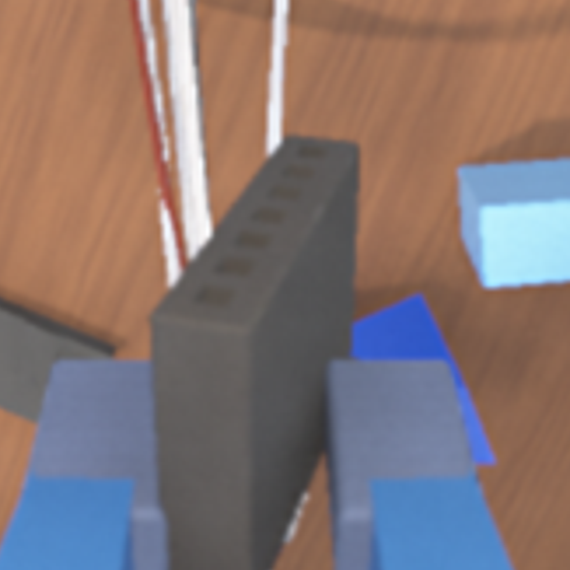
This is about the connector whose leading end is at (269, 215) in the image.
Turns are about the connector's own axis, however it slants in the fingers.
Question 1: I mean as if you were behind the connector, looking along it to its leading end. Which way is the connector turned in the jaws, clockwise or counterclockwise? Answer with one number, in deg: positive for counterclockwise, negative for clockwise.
+16.6
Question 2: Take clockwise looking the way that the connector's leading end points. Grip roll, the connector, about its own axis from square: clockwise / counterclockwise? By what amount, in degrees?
16.6 degrees counterclockwise
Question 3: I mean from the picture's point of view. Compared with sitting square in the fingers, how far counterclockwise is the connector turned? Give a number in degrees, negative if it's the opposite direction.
-16.6
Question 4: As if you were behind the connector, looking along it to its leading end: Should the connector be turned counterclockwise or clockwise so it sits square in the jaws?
clockwise
